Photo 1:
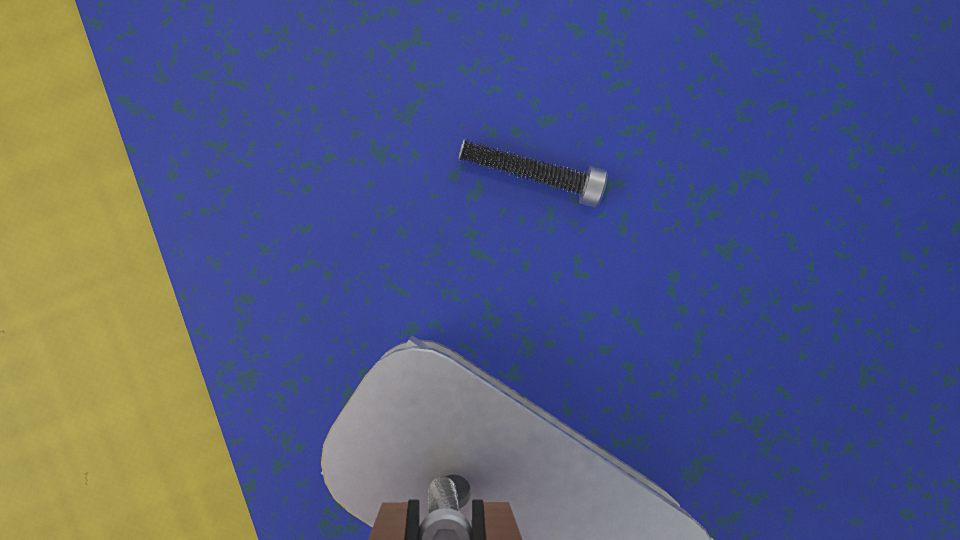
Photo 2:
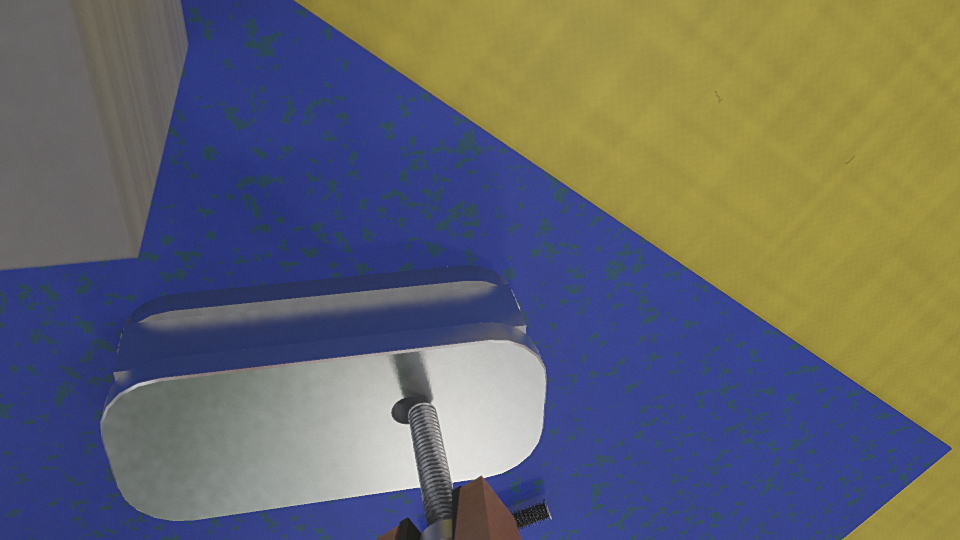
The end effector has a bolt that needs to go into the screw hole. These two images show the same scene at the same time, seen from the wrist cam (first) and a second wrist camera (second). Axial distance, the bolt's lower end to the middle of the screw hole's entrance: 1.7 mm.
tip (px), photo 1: (442, 490)
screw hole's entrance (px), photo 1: (453, 492)
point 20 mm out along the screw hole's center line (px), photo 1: (454, 519)
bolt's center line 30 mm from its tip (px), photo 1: (445, 533)
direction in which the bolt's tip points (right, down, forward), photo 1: [-0.06, 0.01, 1.00]
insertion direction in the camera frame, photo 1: [-0.04, 0.01, 1.00]
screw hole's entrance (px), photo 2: (409, 410)
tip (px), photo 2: (422, 412)
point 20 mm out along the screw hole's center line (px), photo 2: (424, 484)
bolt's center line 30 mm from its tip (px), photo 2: (445, 532)
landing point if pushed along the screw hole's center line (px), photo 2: (420, 407)
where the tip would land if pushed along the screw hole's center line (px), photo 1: (442, 488)
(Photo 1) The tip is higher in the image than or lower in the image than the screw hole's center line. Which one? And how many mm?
higher, 0.8 mm
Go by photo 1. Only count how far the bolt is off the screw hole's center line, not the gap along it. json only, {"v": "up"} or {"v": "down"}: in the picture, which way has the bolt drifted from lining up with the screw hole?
{"v": "up"}
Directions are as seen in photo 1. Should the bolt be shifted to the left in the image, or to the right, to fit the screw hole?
It should be shifted to the right.
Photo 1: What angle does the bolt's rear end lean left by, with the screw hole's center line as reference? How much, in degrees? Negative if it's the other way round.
-1
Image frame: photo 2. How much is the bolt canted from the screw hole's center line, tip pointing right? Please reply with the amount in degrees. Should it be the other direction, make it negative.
+1
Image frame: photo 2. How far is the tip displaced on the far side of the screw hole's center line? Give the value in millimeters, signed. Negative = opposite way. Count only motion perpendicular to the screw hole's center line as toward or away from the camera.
-0.3
